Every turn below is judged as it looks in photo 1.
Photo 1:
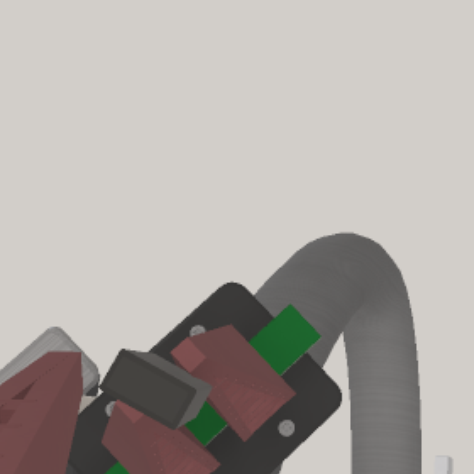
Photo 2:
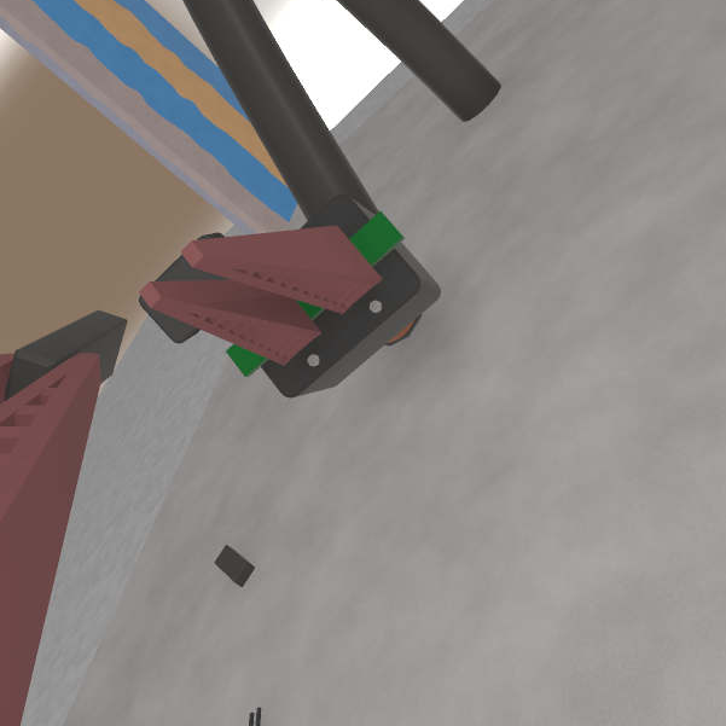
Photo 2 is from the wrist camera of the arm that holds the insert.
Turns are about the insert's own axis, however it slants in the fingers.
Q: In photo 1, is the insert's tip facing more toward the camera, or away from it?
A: Toward

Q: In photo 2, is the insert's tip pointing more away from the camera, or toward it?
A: Away

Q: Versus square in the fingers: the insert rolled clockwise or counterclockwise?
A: Counterclockwise
